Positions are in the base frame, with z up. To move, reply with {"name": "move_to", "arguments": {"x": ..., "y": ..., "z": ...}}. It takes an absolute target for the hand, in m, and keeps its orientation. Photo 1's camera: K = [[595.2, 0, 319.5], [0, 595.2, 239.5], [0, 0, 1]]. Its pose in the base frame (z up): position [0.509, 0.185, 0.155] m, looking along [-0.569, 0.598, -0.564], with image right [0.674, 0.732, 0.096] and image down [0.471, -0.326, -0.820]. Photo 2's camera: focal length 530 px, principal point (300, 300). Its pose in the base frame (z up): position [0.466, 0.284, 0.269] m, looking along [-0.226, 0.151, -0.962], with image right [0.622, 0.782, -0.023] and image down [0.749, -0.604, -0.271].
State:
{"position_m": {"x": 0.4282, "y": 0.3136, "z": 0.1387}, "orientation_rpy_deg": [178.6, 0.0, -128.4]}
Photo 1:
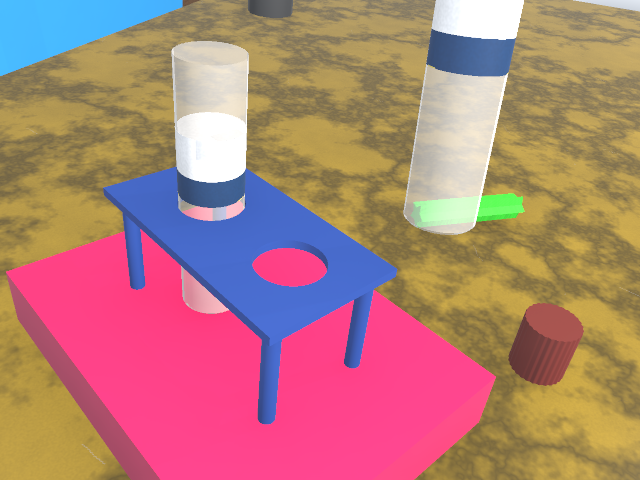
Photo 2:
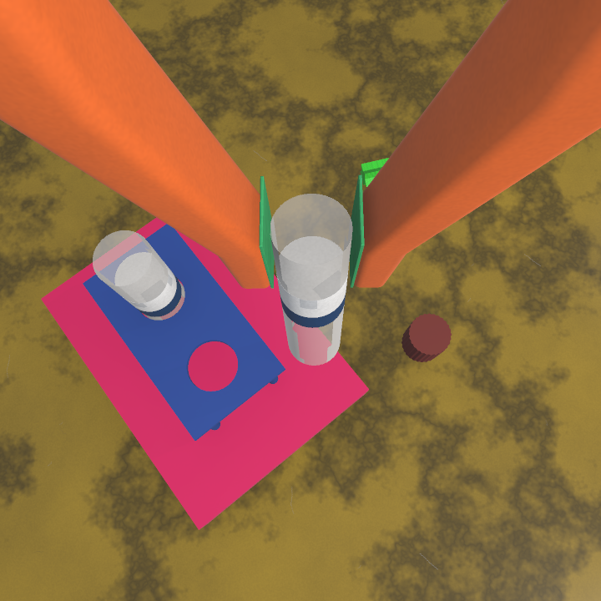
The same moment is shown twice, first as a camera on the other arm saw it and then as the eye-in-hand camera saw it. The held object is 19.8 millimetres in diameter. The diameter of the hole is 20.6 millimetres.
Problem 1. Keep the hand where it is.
{"name": "move_to", "arguments": {"x": 0.4282, "y": 0.3136, "z": 0.1387}}
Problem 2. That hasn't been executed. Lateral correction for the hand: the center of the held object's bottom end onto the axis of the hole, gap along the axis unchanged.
{"name": "move_to", "arguments": {"x": 0.4087, "y": 0.2771, "z": 0.1387}}
